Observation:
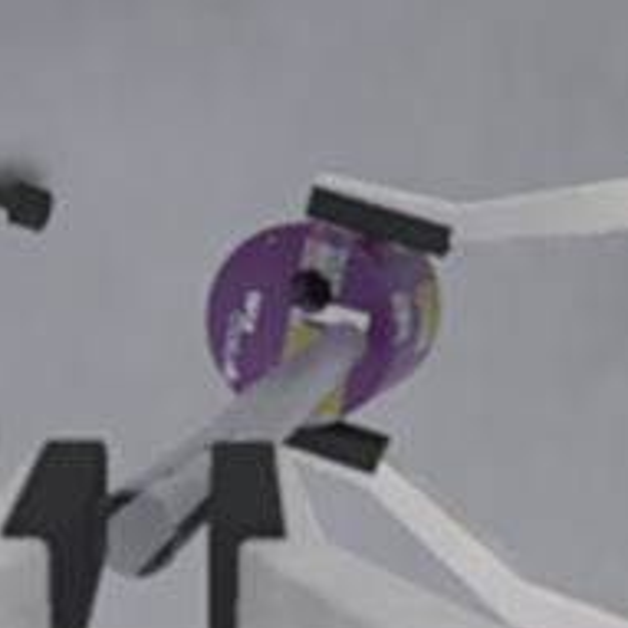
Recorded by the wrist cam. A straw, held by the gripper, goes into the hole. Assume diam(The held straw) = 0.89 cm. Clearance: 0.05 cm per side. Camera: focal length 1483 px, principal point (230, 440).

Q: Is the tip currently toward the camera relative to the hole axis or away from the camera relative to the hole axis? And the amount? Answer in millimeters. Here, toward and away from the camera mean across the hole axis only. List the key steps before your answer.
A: Tip at (344, 342), hole at (310, 291)
Gap along the axis ≈ 6.0 mm
Pushed straight in, it lands at (354, 338)
Its miss has a component of 23.2 px toward the camera
Scale that way ≈ 4.54 px/mm
Offset = 23.2 / 4.54 = 5.1 mm
Answer: Toward, 5.1 mm
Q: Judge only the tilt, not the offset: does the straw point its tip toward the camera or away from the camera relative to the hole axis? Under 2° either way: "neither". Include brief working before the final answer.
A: If it were straight, the straw would be seen about 20° from end-on
It's seen about 9° from end-on
Its tail end leans 20 - 9 = 11° toward the camera, so its tip points away from the camera
Answer: Away
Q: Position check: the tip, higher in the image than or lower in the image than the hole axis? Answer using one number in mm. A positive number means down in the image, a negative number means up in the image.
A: +12.4
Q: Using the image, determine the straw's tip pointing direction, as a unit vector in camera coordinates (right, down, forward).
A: [0.20, -0.17, 0.97]
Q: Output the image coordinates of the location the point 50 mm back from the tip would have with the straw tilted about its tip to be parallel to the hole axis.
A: (252, 386)
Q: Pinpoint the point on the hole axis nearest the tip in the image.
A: (300, 295)
